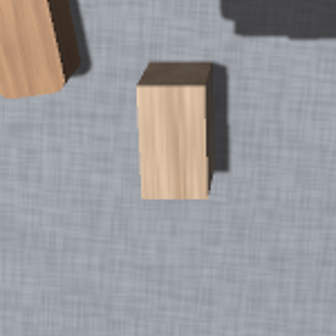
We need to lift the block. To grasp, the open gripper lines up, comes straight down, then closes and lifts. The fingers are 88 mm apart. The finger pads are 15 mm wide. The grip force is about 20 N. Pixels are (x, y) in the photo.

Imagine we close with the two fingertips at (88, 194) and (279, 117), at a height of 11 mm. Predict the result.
It's held firmly, and lifts cleanly.
